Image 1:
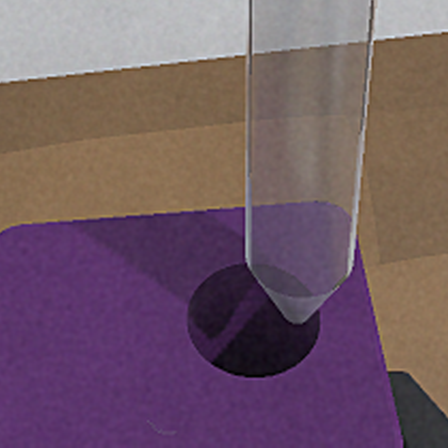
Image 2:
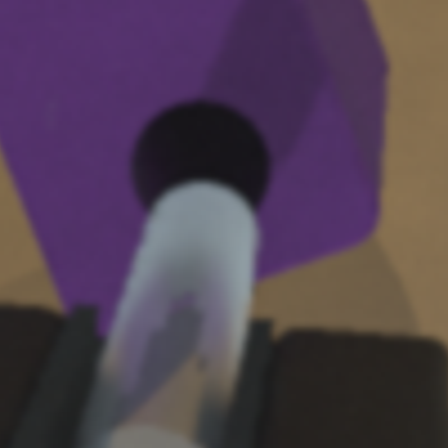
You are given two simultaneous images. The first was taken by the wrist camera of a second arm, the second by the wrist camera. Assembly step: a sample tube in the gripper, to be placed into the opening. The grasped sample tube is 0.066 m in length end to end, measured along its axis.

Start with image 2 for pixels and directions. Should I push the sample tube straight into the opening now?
Not yet. Move the sample tube 3 mm toward the top of the picture. Then slide it straight in.
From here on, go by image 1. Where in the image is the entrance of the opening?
(253, 318)
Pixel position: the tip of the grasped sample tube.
(296, 312)
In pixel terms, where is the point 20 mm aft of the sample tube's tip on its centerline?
(304, 134)
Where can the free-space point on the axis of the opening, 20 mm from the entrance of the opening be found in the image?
(250, 149)
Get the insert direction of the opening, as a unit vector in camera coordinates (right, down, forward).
[0.07, 0.78, 0.62]
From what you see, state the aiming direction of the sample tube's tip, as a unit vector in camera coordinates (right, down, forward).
[0.05, 0.80, 0.60]
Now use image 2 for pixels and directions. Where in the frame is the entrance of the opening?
(200, 169)
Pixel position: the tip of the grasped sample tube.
(206, 216)
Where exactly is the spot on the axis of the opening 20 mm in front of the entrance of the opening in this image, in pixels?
(176, 224)
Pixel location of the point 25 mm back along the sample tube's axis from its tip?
(187, 299)
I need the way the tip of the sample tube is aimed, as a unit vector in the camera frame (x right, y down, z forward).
[-0.03, -0.19, 0.98]
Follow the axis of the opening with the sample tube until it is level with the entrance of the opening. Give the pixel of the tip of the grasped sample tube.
(207, 213)
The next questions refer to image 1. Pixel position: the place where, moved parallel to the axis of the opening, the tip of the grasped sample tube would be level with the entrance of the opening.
(296, 322)
